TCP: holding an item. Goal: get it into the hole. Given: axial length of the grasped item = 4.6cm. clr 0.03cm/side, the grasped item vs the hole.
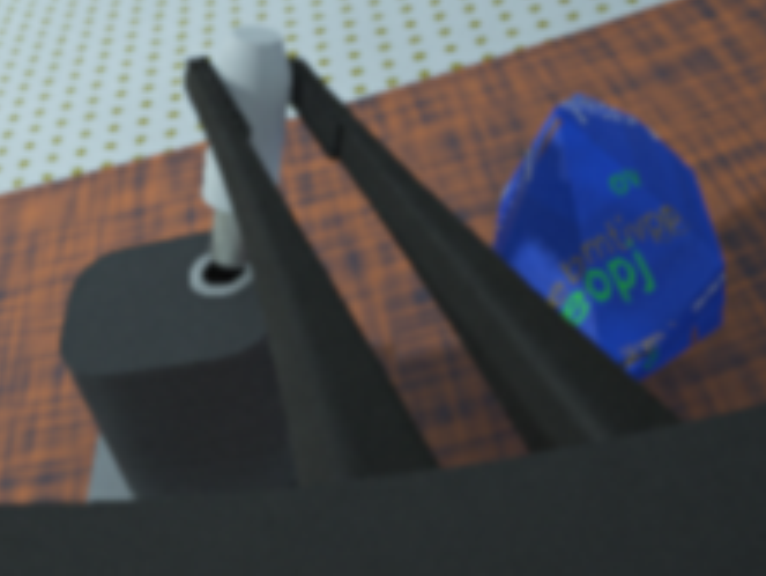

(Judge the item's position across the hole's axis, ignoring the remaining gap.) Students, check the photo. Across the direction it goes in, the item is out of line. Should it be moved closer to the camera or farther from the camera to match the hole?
Farther

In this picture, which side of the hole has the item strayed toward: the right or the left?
It has strayed toward the right.

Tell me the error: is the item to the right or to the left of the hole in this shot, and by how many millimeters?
To the right, 2.0 millimeters

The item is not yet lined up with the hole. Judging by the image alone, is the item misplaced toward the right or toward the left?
Toward the right

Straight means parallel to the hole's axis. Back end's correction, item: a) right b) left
b

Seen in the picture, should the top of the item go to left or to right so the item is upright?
left

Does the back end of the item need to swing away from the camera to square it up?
No

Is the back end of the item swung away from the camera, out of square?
Yes

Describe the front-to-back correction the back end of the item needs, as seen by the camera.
Leaning toward the camera
